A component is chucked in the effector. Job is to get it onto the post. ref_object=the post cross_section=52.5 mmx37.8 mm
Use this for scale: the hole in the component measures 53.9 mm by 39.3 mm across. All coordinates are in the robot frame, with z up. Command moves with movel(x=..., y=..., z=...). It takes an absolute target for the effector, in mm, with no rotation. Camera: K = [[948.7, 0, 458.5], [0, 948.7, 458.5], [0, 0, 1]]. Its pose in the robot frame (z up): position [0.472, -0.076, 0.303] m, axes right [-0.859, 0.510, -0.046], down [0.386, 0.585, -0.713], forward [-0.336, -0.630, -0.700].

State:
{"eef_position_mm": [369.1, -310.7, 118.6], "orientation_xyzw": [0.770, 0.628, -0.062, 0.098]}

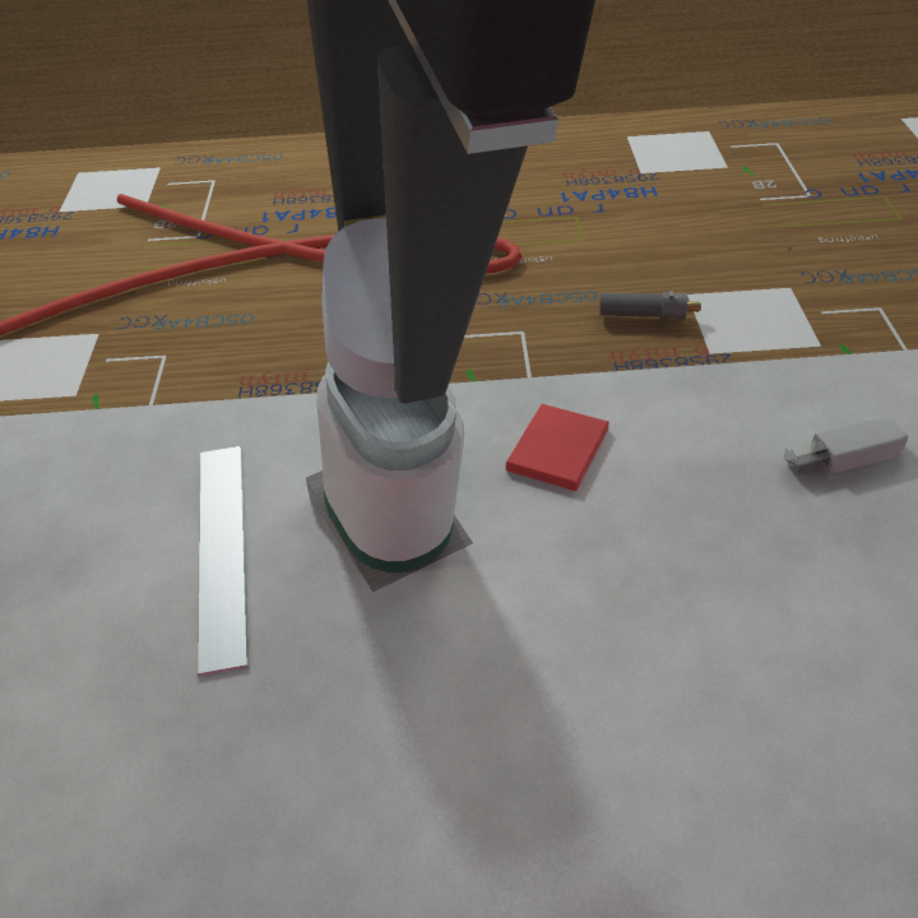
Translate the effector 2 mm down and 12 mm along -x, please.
movel(x=357.1, y=-310.7, z=116.6)
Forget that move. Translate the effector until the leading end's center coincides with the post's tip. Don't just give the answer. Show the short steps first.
Now at [369.1, -310.7, 118.6]
Move by [1.7, 0.4, -26.5]
x: 369.1 + 1.7 = 370.8
y: -310.7 + 0.4 = -310.3
z: 118.6 - 26.5 = 92.1
Answer: movel(x=370.8, y=-310.3, z=92.1)
